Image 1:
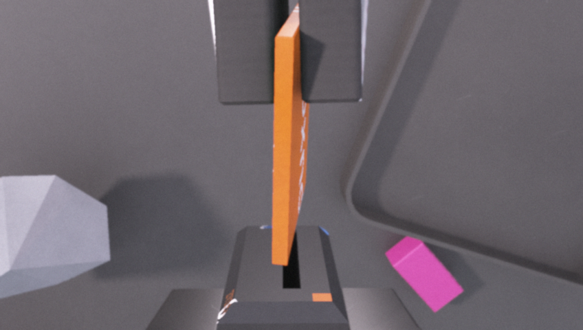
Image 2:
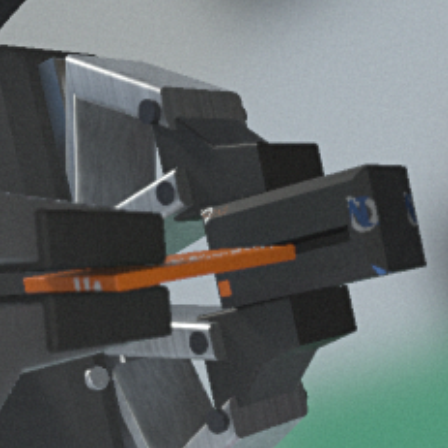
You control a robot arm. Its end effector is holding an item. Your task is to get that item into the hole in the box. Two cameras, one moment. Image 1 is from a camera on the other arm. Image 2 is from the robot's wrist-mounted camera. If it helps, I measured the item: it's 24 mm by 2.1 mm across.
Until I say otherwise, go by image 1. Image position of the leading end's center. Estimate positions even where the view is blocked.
x=290, y=219

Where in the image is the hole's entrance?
x=290, y=255

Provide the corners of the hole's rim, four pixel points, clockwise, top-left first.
x=282, y=229, x=296, y=229, x=300, y=288, x=282, y=288

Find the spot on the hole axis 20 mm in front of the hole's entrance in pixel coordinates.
x=290, y=138

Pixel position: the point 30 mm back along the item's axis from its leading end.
x=296, y=30

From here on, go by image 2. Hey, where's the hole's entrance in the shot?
x=288, y=247

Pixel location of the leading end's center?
x=245, y=254

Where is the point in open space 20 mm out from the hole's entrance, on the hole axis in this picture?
x=213, y=255

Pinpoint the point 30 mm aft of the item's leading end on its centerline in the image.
x=80, y=282

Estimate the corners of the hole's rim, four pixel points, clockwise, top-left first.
x=229, y=254, x=347, y=224, x=350, y=240, x=233, y=269

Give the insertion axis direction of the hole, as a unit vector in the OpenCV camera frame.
[0.44, -0.14, 0.89]

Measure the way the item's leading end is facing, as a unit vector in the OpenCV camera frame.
[0.63, -0.20, 0.75]

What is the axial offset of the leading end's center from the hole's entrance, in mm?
7.6 mm

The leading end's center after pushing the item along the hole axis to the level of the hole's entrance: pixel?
x=272, y=251

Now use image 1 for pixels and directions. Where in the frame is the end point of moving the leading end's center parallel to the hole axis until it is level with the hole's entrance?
x=290, y=263

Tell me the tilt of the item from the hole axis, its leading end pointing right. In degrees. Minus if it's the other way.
-1

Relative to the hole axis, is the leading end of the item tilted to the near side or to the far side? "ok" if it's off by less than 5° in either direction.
far side

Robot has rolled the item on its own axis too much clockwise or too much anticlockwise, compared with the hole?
clockwise

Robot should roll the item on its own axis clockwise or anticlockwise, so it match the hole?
anticlockwise

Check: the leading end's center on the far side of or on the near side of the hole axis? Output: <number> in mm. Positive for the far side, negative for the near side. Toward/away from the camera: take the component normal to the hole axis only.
-3.4

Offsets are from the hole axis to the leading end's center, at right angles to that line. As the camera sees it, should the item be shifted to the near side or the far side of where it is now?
the far side

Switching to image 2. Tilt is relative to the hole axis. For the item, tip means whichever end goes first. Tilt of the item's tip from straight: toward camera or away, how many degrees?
Toward, 13°

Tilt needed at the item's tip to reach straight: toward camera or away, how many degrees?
Away, 13°
